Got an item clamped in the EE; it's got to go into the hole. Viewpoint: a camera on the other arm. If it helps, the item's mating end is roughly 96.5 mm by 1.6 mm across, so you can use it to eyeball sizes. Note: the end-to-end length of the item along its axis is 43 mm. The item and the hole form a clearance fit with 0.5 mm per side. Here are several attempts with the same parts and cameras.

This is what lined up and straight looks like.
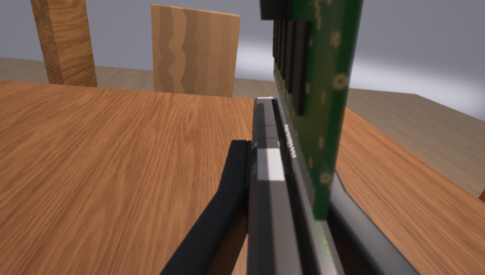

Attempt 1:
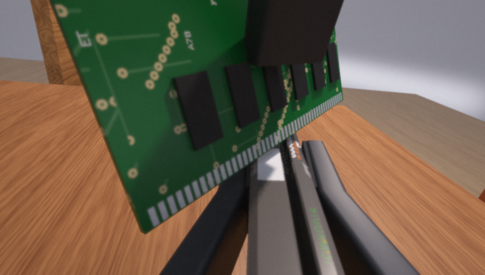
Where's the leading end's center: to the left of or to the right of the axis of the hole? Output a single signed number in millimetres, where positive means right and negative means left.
1

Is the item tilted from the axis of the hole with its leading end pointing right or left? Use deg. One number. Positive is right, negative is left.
13

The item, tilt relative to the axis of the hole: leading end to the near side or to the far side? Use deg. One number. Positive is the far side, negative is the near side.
-7

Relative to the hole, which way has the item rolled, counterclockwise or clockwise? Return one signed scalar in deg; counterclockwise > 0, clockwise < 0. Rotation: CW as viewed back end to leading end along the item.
-37

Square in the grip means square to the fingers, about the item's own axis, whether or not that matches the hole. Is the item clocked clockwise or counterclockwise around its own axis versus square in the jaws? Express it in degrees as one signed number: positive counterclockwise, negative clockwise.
21

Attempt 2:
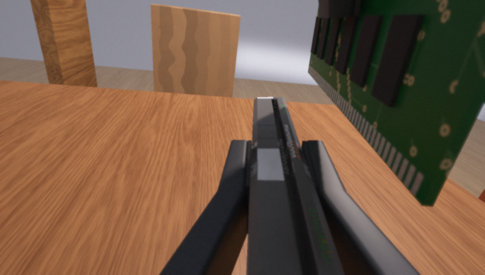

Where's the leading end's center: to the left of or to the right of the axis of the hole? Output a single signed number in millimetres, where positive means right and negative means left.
15

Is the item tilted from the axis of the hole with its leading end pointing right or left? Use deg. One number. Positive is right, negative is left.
-4

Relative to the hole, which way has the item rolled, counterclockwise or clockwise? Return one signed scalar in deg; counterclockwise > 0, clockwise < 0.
-1

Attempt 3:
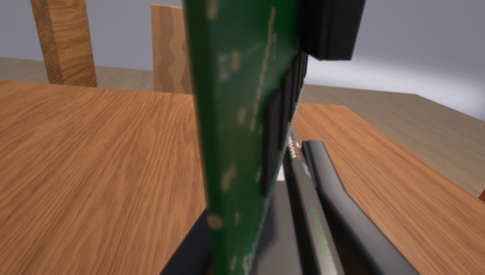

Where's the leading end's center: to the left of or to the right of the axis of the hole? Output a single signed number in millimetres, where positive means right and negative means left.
1

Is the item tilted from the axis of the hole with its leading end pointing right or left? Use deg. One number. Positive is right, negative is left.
-1

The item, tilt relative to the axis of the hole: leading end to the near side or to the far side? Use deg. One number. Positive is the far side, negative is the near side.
3

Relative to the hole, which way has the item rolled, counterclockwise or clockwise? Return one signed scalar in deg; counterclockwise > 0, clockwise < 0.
-14

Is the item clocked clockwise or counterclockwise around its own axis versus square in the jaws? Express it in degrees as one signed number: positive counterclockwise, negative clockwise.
-14

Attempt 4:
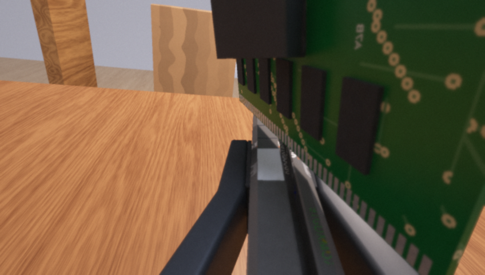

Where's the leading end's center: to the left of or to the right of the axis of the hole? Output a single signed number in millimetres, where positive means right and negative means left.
1

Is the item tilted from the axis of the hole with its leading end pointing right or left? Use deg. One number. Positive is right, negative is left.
3

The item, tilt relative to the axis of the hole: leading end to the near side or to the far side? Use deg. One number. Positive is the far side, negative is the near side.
1

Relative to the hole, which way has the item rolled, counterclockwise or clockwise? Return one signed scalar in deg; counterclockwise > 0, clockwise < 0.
20

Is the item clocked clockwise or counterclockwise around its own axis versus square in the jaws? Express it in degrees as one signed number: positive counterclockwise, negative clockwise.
-26
